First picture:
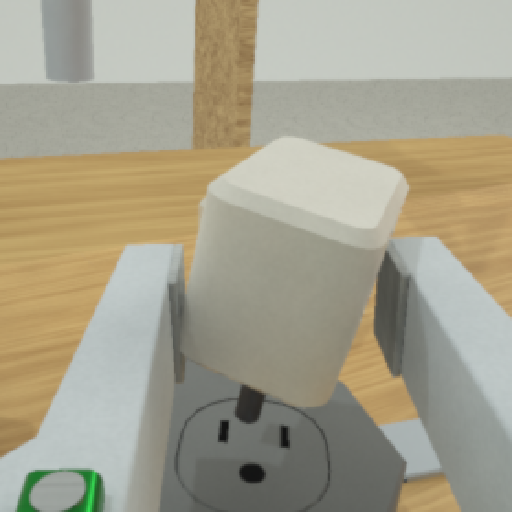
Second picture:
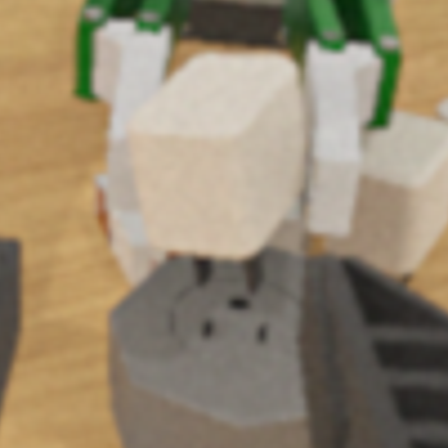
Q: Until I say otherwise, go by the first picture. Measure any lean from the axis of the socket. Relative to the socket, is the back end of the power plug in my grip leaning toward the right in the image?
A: Yes

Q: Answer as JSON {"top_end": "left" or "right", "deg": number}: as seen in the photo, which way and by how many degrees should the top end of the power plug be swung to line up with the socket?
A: {"top_end": "left", "deg": 9}

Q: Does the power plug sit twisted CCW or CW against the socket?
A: It sits twisted 18° CW.

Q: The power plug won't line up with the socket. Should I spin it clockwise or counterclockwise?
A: Spin it 18° counterclockwise.
